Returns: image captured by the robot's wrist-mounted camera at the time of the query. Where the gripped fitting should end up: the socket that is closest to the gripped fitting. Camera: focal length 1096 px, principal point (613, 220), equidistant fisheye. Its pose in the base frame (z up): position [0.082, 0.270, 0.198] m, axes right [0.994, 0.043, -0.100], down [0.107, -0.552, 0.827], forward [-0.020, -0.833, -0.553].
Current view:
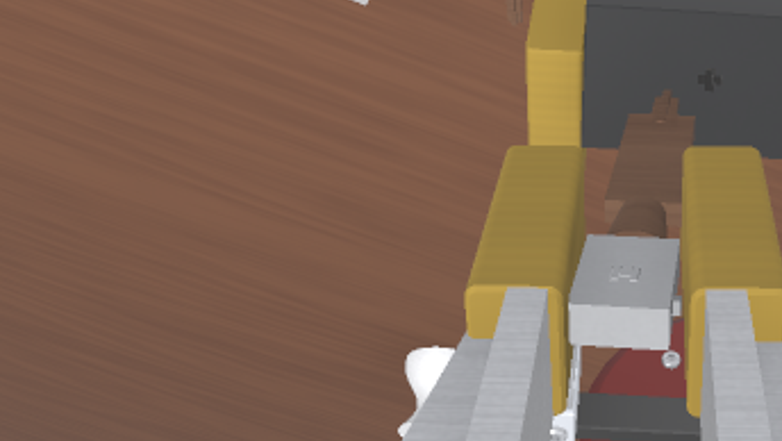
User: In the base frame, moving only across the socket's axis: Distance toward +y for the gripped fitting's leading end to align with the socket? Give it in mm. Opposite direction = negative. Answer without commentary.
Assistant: 2
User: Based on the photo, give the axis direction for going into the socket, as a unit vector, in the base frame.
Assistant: [-0.03, -0.48, -0.88]
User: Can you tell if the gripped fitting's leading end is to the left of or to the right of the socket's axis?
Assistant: left
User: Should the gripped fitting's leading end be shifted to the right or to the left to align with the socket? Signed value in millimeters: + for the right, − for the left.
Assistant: 7
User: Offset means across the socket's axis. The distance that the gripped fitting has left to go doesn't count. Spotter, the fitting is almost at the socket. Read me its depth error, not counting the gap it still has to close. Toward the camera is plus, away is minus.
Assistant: -1 mm
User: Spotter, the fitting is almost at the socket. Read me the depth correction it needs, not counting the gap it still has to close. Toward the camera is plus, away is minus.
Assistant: +1 mm
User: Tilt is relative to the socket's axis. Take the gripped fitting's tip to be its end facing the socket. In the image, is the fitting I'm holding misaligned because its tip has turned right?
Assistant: Yes
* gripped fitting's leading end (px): (667, 100)
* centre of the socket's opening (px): (710, 79)
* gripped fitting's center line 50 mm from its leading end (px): (633, 256)
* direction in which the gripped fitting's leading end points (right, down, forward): [0.12, -0.46, 0.88]
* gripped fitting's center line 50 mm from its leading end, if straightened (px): (671, 255)
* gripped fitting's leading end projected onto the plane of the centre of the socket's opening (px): (666, 89)
